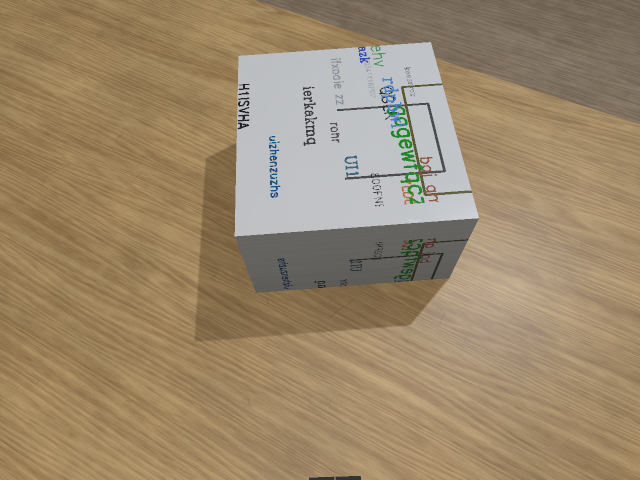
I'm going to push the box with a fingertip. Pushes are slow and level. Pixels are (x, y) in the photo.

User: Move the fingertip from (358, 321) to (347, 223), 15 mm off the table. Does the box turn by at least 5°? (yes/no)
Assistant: no
